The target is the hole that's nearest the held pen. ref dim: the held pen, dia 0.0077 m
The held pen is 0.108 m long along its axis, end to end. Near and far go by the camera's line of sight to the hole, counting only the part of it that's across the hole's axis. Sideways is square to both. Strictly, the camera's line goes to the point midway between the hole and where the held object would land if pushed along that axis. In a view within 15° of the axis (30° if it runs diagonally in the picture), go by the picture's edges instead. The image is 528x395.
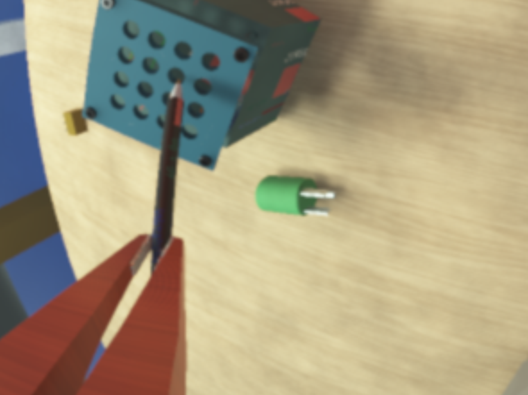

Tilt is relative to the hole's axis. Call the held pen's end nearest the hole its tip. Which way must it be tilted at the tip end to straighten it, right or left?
right
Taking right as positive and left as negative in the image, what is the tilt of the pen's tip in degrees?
-23°
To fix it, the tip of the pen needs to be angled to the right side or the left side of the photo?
It needs to be angled to the right side.
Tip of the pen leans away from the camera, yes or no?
No
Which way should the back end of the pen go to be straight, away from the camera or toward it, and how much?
Toward the camera, 18 degrees.
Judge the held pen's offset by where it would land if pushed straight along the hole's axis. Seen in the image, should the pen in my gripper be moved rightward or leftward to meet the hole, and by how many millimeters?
Leftward, 2.1 mm
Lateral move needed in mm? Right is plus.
-2.1 mm
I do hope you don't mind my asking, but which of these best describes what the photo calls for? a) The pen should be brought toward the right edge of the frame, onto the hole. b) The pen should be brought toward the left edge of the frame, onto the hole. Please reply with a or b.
b
